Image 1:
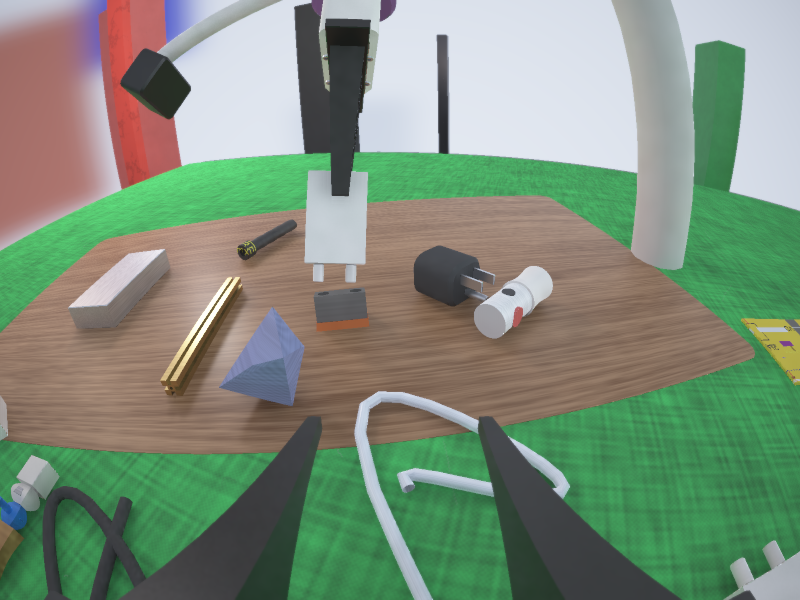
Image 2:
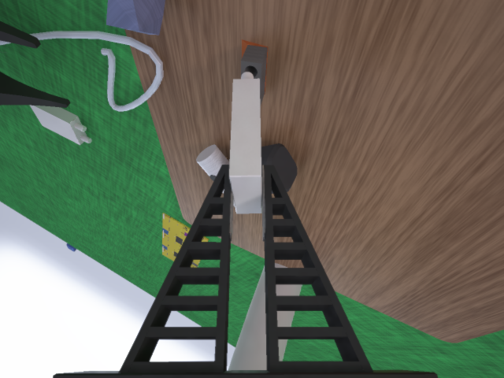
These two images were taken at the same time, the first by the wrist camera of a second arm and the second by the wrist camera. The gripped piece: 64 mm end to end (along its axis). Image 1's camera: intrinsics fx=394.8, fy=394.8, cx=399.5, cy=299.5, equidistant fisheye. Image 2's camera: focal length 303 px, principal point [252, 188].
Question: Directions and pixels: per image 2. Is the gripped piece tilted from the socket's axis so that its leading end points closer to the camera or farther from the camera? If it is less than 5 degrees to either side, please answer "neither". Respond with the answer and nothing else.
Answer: neither
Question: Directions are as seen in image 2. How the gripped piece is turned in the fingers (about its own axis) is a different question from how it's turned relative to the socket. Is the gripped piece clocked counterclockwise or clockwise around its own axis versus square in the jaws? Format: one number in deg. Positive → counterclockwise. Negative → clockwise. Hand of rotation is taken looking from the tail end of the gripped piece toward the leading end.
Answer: 3
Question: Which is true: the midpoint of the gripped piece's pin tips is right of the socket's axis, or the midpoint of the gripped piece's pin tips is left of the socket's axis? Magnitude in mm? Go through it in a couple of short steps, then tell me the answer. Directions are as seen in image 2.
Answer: Leading end at [248, 90], socket at [250, 87]
Gap along the axis ≈ 6.2 mm
Pushed straight in, it lands at [250, 83]
Its miss has a component of 1.3 px left
Scale that way ≈ 1.84 px/mm
Offset = 1.3 / 1.84 = 0.7 mm
Final answer: Left, 0.7 mm
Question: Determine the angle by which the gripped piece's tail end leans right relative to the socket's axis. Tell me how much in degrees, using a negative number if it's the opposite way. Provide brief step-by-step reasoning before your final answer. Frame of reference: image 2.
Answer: Leading end at [248, 90]
50 mm back along its center line: [247, 169]
If it were straight, that would be at [223, 159]
The difference has a component of 26.9 px right
At about 2.25 px/mm, that's 26.9 / 2.25 = 12.0 mm
Its tail end leans asin(12.0 / 50) = 14° that way, so its leading end points left
Final answer: 14
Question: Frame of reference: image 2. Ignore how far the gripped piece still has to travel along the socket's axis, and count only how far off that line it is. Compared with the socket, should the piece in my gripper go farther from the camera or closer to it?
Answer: It should go farther from the camera.
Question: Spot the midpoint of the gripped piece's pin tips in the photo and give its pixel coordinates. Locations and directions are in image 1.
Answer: [334, 282]
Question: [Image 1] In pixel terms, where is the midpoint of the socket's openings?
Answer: [339, 292]
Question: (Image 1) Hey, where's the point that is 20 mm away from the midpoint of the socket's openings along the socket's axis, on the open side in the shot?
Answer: [336, 258]
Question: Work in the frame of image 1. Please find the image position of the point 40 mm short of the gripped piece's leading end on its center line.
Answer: [336, 213]
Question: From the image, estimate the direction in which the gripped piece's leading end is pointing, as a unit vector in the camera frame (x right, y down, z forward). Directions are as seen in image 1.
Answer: [-0.02, 1.00, 0.07]
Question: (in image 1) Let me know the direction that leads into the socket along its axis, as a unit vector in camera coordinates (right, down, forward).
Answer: [0.06, 0.95, 0.29]
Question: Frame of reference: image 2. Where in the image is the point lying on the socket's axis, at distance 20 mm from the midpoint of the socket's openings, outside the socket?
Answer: [242, 110]
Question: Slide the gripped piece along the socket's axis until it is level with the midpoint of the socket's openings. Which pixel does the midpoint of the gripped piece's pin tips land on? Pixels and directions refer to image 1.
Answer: [335, 292]
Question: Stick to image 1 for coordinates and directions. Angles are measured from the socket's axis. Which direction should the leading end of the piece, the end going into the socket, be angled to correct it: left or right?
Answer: right
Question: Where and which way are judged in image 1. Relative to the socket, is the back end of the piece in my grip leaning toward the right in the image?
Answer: Yes
